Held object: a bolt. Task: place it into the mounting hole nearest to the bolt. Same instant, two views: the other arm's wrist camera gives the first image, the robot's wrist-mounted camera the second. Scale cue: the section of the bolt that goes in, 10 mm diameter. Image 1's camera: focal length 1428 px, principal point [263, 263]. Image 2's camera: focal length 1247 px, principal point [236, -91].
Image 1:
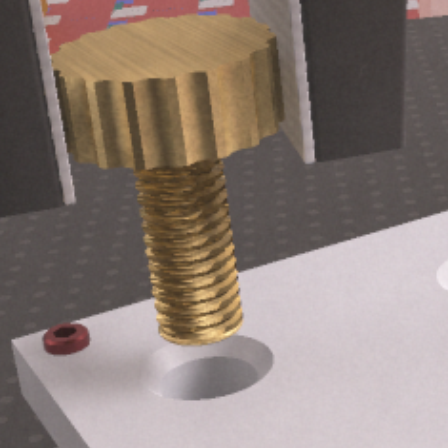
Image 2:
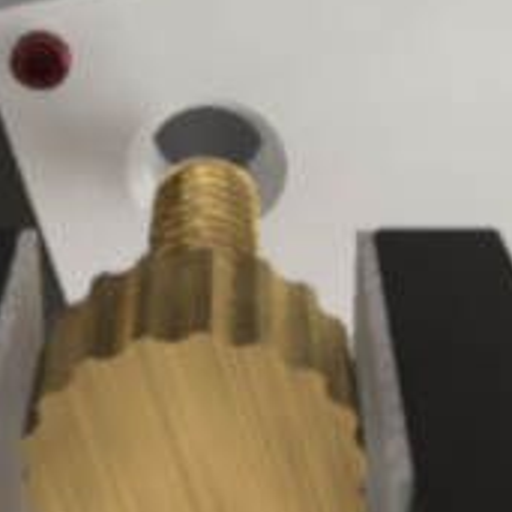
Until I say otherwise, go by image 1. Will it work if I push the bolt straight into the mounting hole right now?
Yes. It's lined up and straight, so slide it straight in.
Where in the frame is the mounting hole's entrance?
[206, 365]
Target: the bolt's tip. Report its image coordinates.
[201, 327]
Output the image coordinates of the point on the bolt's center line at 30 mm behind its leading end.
[165, 72]
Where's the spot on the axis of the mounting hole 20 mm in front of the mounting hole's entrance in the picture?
[183, 204]
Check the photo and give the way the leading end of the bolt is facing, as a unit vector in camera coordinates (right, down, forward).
[0.11, 0.91, 0.41]
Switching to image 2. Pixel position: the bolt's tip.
[205, 201]
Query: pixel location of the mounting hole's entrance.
[206, 169]
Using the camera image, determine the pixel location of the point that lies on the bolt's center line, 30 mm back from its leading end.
[195, 447]
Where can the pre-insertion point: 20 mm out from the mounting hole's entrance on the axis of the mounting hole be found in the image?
[201, 304]
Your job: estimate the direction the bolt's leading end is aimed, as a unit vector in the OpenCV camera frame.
[0.00, -0.35, 0.94]
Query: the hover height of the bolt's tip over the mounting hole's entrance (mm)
5.1 mm
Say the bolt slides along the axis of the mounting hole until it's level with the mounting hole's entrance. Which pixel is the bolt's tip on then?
[206, 171]
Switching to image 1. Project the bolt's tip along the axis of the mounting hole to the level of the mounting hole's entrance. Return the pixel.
[206, 366]
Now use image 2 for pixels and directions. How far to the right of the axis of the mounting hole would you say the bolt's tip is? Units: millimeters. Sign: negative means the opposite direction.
0.0
